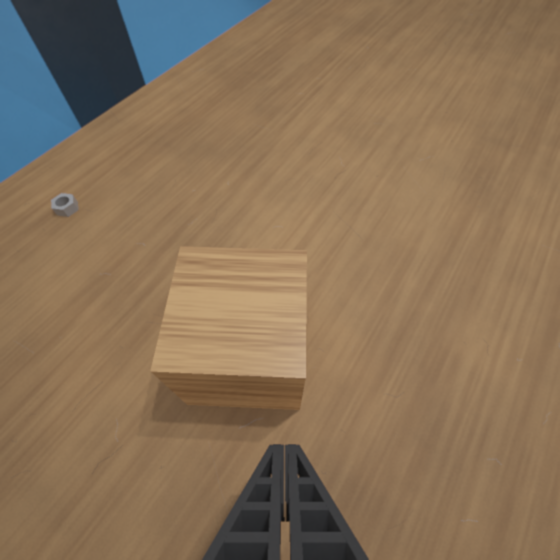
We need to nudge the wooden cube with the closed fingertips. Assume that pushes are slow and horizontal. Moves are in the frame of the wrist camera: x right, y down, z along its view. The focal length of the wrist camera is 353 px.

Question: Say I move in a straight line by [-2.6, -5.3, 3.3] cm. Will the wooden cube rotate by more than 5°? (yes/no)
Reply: no
